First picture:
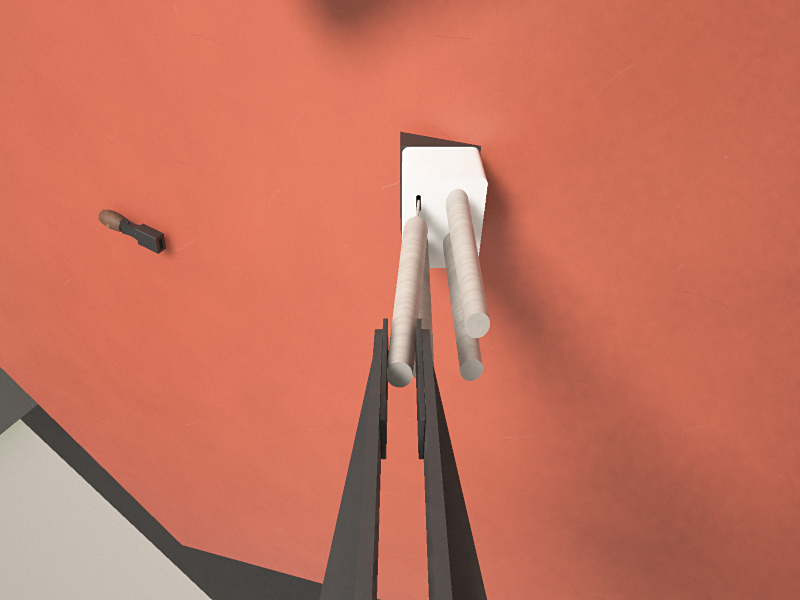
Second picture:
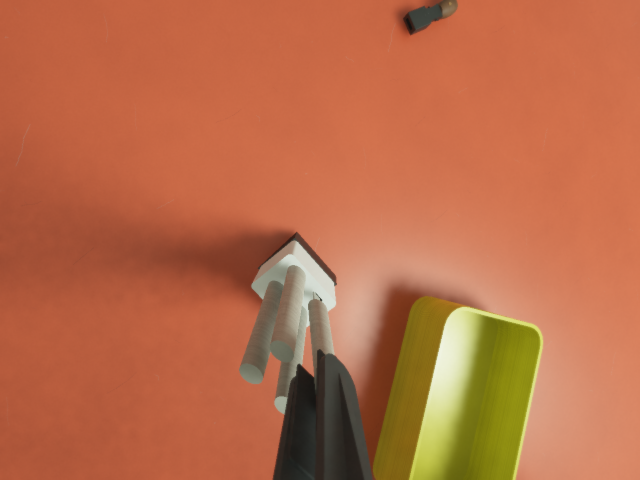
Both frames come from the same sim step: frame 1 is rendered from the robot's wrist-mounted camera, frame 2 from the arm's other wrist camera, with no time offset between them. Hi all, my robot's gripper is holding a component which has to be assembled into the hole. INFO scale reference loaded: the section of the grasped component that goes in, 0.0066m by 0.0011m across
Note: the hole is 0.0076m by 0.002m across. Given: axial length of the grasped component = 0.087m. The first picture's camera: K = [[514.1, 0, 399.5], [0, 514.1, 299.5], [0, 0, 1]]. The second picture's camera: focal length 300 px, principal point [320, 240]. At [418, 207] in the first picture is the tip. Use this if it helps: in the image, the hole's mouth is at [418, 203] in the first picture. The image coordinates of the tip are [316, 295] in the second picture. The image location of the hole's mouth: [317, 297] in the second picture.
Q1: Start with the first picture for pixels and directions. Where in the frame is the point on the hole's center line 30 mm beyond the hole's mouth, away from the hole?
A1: [420, 247]
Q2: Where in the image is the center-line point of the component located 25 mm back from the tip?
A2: [414, 243]
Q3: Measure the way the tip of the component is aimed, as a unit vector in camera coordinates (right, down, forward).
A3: [0.09, -0.65, 0.76]
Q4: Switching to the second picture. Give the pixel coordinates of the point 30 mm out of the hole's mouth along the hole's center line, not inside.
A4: [317, 325]
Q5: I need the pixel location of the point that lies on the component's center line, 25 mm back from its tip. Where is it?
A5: [318, 315]
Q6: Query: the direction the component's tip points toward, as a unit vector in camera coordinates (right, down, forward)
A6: [-0.06, -0.23, 0.97]
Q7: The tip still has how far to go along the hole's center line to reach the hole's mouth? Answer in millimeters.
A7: 0.2 mm
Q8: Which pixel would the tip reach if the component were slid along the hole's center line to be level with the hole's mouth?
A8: [316, 295]
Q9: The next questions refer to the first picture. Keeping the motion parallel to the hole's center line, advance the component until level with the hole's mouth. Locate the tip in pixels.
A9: [418, 206]
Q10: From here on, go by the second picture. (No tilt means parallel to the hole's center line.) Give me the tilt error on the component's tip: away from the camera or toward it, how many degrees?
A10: Away from the camera, 3°
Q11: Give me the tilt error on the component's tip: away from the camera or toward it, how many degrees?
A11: Away from the camera, 3°
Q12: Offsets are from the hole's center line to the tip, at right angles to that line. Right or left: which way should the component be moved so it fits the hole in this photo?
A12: right
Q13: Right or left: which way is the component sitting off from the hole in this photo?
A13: left
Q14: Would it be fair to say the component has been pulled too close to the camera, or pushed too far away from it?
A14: pulled
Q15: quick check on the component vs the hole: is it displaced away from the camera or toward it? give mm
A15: toward the camera, 1.2 mm
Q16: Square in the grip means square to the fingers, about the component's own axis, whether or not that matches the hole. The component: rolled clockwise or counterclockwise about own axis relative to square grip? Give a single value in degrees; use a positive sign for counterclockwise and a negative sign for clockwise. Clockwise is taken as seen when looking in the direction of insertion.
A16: -3
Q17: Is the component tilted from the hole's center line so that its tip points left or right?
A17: Left
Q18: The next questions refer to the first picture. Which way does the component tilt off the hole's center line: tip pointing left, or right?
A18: Right
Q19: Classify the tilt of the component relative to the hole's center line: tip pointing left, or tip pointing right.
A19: Right
